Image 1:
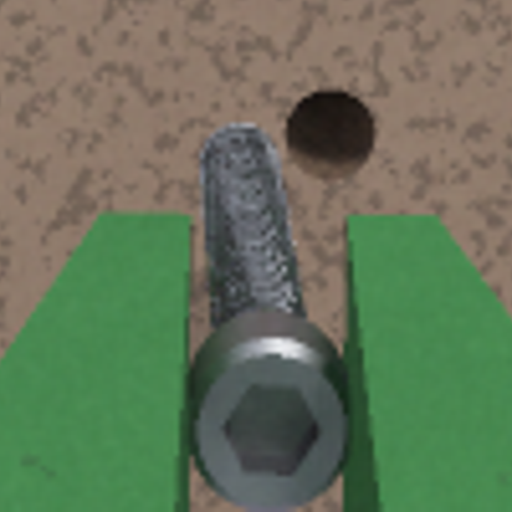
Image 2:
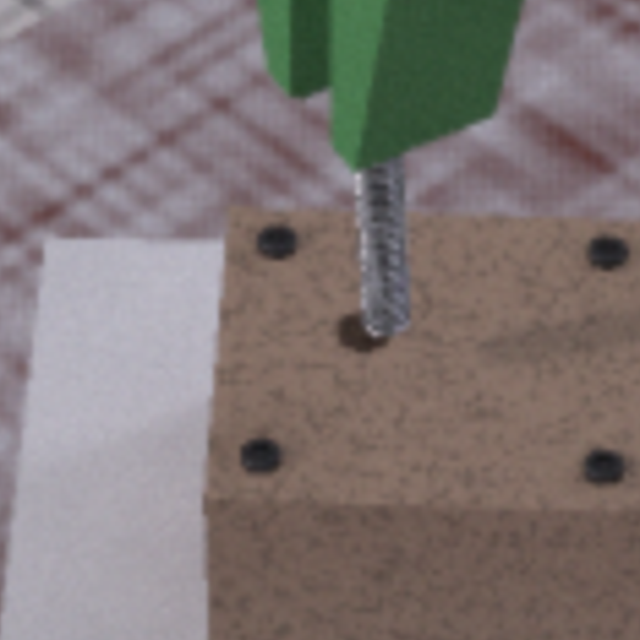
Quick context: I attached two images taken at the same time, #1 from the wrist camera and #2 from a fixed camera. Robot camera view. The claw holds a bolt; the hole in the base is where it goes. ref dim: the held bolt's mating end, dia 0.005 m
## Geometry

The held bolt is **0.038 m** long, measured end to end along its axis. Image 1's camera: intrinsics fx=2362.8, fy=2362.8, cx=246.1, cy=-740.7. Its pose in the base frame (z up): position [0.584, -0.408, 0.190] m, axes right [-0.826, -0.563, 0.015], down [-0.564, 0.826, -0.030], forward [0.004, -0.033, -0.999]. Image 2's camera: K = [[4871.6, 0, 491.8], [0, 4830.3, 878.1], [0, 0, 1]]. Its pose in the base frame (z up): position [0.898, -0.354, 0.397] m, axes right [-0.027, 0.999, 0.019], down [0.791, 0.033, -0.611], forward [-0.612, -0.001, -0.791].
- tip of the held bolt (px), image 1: (239, 160)
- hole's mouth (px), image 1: (330, 135)
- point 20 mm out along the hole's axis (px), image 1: (348, 256)
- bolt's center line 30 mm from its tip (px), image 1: (262, 357)
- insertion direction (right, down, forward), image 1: [-0.02, 0.03, 1.00]
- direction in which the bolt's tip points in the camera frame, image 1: [-0.04, 0.06, 1.00]
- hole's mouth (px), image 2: (363, 331)
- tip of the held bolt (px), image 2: (387, 321)
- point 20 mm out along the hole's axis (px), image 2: (363, 191)
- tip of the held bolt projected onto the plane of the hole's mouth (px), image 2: (387, 370)
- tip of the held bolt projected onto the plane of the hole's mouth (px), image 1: (238, 121)
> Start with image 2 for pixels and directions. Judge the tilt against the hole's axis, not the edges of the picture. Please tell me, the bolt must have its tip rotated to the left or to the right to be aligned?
To the left.
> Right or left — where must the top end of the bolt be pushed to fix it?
It must be pushed to the right.
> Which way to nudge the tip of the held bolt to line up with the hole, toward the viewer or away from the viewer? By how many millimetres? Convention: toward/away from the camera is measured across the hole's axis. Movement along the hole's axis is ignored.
away, 6 mm
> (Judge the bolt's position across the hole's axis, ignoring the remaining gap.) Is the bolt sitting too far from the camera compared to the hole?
No
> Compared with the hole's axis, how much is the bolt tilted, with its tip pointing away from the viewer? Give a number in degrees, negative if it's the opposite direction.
0
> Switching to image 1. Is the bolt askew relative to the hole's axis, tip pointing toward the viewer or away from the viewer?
away
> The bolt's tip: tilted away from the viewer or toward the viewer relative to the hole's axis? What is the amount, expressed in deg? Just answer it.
away, 2°
